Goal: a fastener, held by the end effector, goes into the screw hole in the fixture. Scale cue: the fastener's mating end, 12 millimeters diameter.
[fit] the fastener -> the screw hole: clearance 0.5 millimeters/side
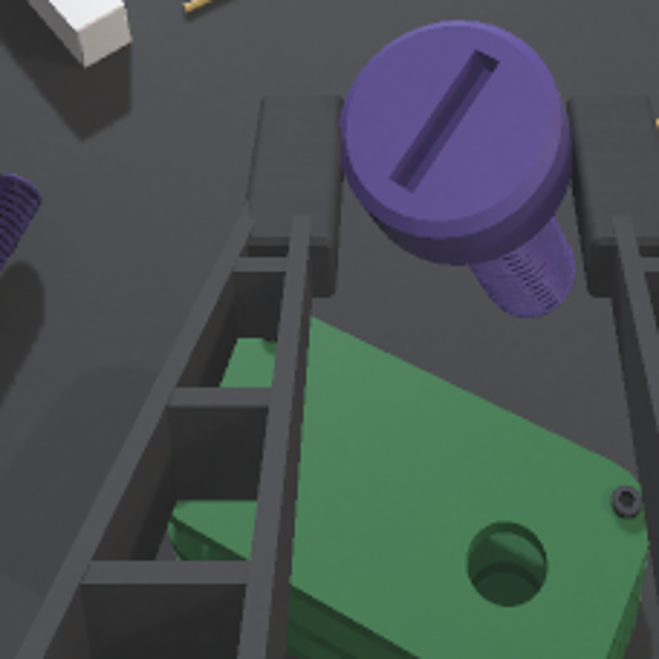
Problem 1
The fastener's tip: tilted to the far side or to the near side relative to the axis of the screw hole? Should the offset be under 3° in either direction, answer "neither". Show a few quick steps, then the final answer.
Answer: Tip at [528, 271]
30 mm back along its center line: [479, 180]
If it were straight, that would be at [536, 113]
The difference has a component of 60.6 px to the near side
At about 7.44 px/mm, that's 60.6 / 7.44 = 8.1 mm
Its upper end leans asin(8.1 / 30) = 16° that way, so its tip points to the far side
So: Far side
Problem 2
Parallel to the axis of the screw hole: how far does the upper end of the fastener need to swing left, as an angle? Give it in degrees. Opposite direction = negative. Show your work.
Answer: Tip at [528, 271]
30 mm back along its center line: [479, 180]
If it were straight, that would be at [536, 113]
The difference has a component of 53.5 px left
At about 9.18 px/mm, that's 53.5 / 9.18 = 5.8 mm
Its upper end leans asin(5.8 / 30) = 11° that way, so its tip points right
So: -11
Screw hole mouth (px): [506, 563]
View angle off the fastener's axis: 20°
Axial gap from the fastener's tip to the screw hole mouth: 80.8 mm
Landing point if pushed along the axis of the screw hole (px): [514, 567]
